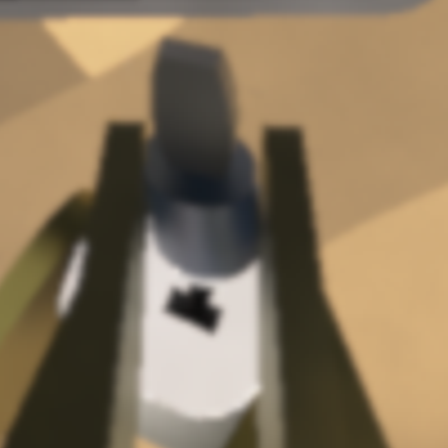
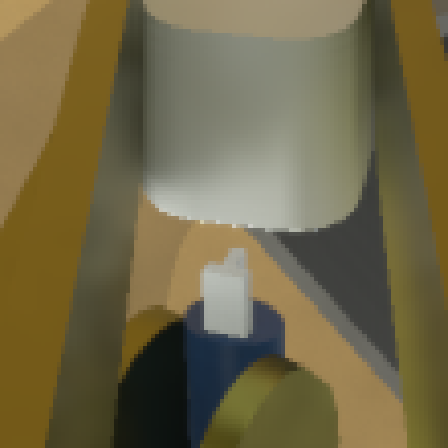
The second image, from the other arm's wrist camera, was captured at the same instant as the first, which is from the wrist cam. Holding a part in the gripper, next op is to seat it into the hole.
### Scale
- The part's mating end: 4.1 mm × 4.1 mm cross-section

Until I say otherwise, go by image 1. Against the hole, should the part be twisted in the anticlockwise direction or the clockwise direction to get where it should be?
clockwise

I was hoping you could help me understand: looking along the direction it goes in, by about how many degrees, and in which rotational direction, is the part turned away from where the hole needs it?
9° counterclockwise

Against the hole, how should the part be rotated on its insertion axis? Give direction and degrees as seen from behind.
Clockwise 9°

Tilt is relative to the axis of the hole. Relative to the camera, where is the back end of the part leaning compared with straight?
Away from the camera

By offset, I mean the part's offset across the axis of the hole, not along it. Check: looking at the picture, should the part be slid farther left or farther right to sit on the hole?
Farther left

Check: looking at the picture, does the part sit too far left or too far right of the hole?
Too far right

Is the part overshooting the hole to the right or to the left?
right

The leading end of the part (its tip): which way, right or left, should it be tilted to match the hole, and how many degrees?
Left, 2°

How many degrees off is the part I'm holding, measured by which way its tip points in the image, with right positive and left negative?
2°

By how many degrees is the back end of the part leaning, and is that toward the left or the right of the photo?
2°, toward the left.
